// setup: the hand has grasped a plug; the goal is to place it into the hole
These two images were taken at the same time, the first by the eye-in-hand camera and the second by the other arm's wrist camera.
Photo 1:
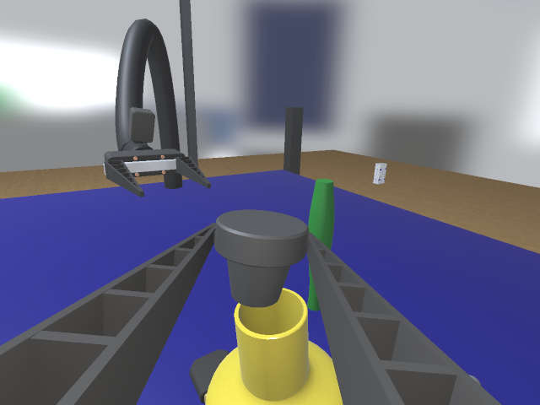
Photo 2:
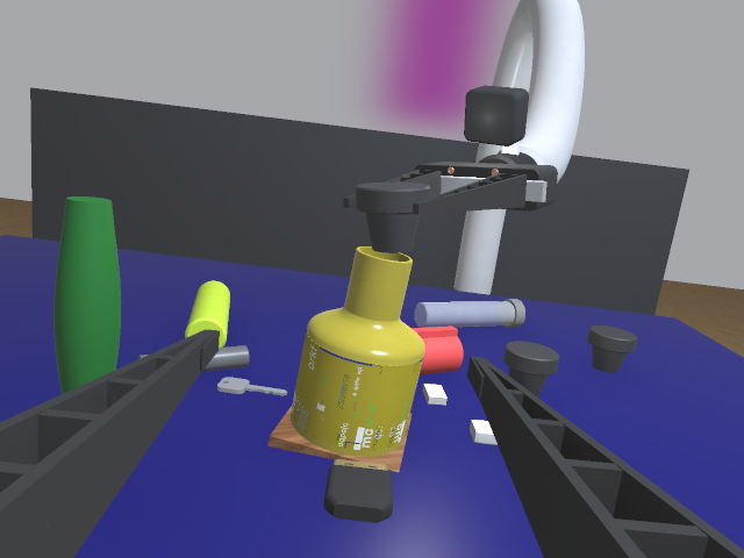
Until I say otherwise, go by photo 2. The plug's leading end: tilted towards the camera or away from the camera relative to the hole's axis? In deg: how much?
Away, 2°
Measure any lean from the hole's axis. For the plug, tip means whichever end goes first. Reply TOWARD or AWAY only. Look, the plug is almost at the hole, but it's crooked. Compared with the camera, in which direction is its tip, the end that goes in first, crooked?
AWAY
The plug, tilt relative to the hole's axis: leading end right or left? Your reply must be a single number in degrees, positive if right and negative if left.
12
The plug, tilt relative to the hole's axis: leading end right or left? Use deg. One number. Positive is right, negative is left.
12
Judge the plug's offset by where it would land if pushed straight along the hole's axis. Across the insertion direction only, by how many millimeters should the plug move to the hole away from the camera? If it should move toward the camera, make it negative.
+7.8 mm
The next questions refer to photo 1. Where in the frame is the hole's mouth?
[270, 309]
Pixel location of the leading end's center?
[255, 293]
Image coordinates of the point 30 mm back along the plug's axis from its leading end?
[261, 234]
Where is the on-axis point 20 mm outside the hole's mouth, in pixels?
[268, 272]
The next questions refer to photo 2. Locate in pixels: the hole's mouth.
[384, 254]
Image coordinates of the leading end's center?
[392, 248]
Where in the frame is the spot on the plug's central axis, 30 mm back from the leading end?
[392, 196]
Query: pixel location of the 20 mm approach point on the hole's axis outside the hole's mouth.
[391, 221]
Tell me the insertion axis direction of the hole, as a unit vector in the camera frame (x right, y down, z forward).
[-0.21, 0.95, 0.23]
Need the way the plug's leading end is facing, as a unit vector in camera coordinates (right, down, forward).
[0.00, 0.97, 0.26]
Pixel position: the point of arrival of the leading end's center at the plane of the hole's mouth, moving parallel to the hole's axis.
[390, 257]
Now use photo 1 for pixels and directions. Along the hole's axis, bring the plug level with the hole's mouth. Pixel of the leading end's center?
[256, 303]
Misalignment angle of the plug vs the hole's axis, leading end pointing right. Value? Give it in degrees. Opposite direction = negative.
-10
